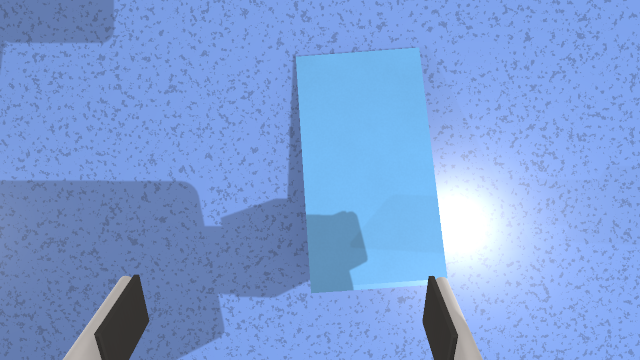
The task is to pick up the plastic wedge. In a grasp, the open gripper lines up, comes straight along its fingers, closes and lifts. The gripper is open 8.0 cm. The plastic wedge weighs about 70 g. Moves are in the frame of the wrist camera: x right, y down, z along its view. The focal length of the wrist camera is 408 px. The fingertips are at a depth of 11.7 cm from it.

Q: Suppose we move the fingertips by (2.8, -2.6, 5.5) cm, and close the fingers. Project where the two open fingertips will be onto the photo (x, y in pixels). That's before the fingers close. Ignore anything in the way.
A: (266, 197) and (457, 198)

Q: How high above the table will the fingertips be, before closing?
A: 1.0 cm

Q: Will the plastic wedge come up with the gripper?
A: Yes

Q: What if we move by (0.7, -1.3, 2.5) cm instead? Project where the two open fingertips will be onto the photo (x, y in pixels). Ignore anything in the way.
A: (196, 239) and (426, 240)

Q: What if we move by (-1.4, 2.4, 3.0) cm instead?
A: (142, 339) and (364, 339)

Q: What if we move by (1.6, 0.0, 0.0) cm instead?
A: (202, 297) and (482, 298)

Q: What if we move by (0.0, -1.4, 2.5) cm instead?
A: (176, 235) and (406, 236)

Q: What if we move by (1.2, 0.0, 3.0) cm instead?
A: (214, 274) and (437, 274)
